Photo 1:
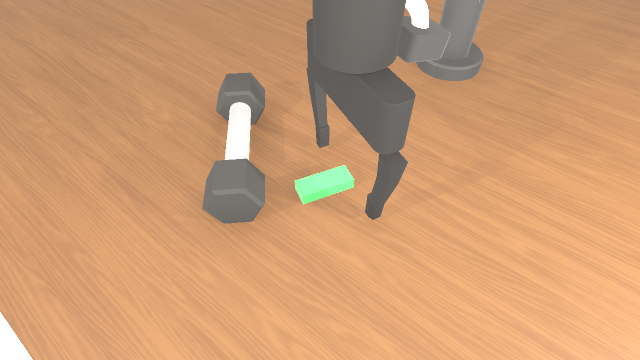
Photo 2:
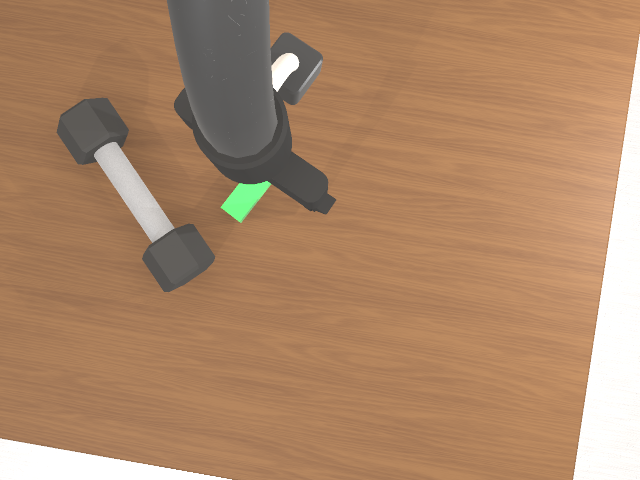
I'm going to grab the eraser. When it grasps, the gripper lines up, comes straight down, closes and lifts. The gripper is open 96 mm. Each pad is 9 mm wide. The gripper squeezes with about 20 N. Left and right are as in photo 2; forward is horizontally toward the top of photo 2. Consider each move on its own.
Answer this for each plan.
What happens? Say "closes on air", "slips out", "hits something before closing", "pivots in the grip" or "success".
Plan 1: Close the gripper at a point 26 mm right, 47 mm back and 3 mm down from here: hits something before closing
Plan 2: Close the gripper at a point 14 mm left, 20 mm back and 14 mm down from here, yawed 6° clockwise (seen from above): hits something before closing
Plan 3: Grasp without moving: success
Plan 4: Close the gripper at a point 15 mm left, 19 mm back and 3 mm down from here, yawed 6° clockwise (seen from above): success
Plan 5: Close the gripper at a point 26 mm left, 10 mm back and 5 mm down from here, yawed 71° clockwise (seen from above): slips out
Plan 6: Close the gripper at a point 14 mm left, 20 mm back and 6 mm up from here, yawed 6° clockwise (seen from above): closes on air
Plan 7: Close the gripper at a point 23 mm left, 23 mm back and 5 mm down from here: success
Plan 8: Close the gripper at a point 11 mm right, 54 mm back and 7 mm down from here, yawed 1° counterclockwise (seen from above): hits something before closing
